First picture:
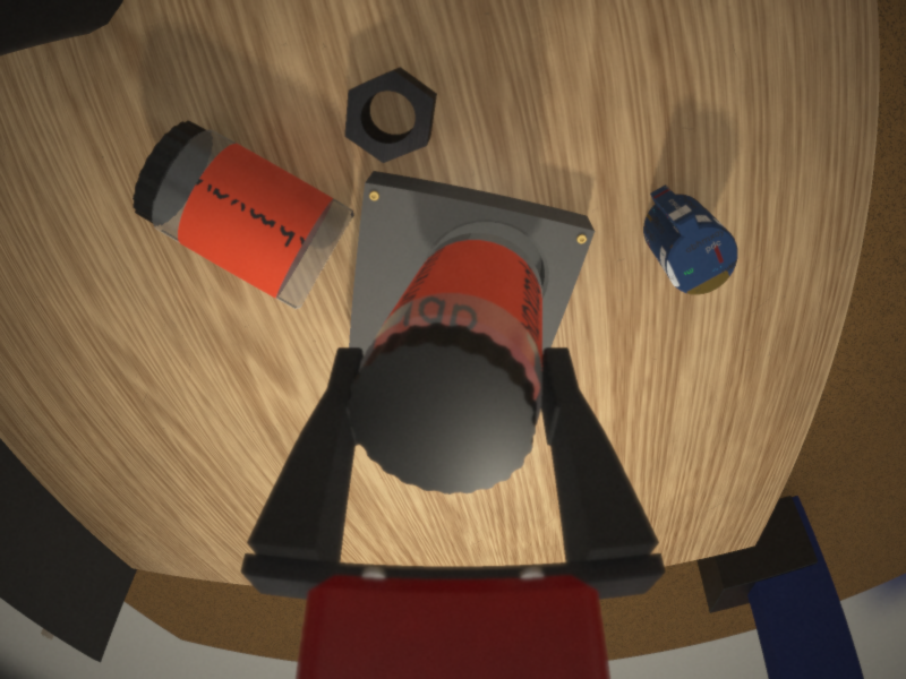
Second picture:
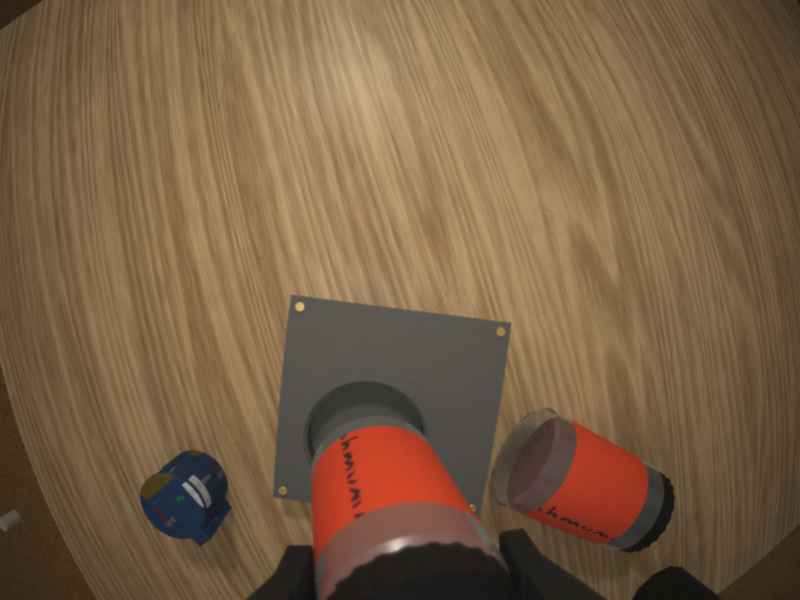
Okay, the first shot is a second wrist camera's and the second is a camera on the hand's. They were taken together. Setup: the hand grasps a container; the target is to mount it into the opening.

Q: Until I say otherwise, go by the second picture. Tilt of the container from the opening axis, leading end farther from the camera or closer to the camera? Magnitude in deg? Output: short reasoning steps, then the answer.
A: Leading end at (373, 470)
50 mm back along its center line: (393, 535)
If it were straight, that would be at (376, 521)
The difference has a component of 15.4 px farther from the camera
At about 2.32 px/mm, that's 15.4 / 2.32 = 6.6 mm
Its rear end leans asin(6.6 / 50) = 8° that way, so its leading end points closer to the camera
So: closer, 8°
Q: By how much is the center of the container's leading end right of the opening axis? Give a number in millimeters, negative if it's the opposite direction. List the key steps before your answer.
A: Leading end at (373, 470), opening at (366, 442)
Gap along the axis ≈ 24.1 mm
Pushed straight in, it lands at (372, 453)
Its miss has a component of 6.6 px right
Scale that way ≈ 1.94 px/mm
Offset = 6.6 / 1.94 = 3.4 mm
So: 3.4
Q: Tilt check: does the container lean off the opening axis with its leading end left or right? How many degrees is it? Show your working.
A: Leading end at (373, 470)
50 mm back along its center line: (393, 535)
If it were straight, that would be at (376, 521)
The difference has a component of 17.3 px right
At about 2.81 px/mm, that's 17.3 / 2.81 = 6.2 mm
Its rear end leans asin(6.2 / 50) = 7° that way, so its leading end points left
So: left, 7°
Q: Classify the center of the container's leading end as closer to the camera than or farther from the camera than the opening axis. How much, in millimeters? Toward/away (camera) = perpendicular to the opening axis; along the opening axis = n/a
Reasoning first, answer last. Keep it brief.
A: The second picture: leading end at (373, 470), opening at (366, 442)
The first picture: leading end at (480, 291), opening at (485, 278)
Let g be the gap along the axis, d the offset away from the second picture's camera, and s the offset to the right in the second picture
s ≈ 3.4 mm
In the second picture it looks 13.3 mm out along the axis: 0.31 g + 0.95 d - 0.02 s = 13.3
In the first picture it looks 6.1 mm out along the axis: 0.49 g - 0.87 d - 0.09 s = 6.1
Solving: g = 24.1 mm, d = 6.2 mm
So: farther, 6.2 mm
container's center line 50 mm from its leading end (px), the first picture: (464, 342)
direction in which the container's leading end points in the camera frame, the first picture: [0.17, -0.47, 0.87]
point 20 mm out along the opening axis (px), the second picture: (365, 455)
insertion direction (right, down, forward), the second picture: [-0.08, 0.02, 1.00]
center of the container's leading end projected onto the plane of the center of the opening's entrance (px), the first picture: (480, 267)
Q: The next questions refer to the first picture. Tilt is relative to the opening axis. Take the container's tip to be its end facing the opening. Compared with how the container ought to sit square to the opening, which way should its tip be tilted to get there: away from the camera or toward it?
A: Toward it
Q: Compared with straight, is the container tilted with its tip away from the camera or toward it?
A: It's tilted with its tip away from the camera.
